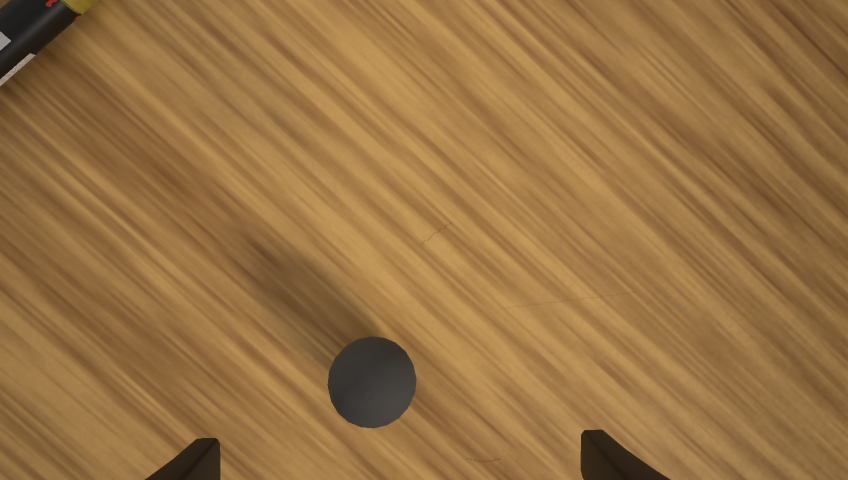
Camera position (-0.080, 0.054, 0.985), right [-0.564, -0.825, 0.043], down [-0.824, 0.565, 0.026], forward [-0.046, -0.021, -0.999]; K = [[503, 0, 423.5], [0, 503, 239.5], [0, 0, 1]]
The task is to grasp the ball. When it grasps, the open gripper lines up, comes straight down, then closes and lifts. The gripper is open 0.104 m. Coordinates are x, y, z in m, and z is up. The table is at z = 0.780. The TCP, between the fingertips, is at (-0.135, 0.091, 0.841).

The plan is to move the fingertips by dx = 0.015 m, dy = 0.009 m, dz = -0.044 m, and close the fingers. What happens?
It's held firmly, and lifts cleanly.
